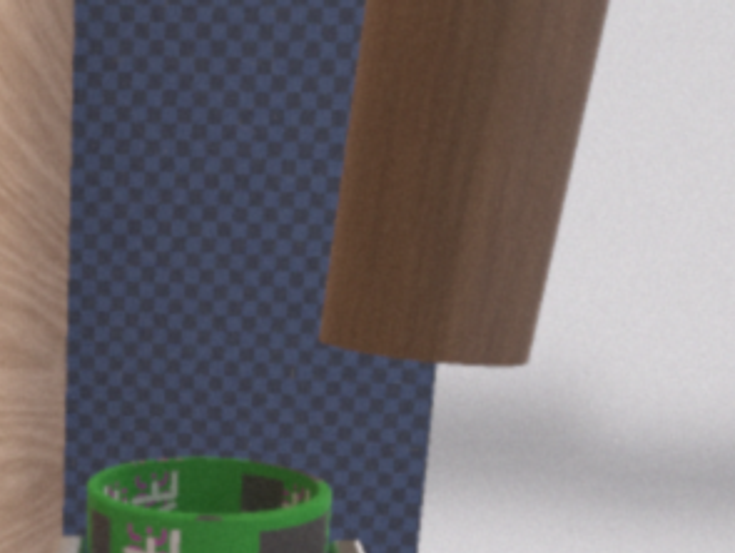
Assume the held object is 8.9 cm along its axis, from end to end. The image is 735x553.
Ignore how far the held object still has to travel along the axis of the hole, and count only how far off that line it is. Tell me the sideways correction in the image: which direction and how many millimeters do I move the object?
Left, 28 mm

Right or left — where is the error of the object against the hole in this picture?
Right

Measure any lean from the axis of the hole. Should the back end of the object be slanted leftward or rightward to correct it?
It should be slanted leftward.

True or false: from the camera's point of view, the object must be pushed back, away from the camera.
False

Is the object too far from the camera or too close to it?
Too far from the camera, by 20 mm.
